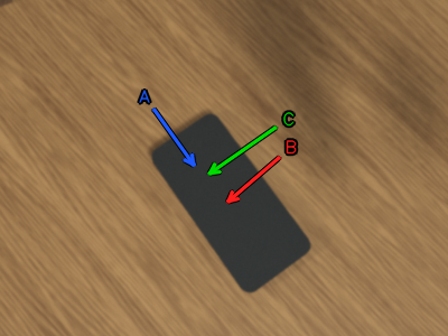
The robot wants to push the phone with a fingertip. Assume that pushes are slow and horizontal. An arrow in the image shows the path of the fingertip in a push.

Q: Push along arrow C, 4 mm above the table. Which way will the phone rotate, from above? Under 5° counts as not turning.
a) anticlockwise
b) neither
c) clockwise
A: a
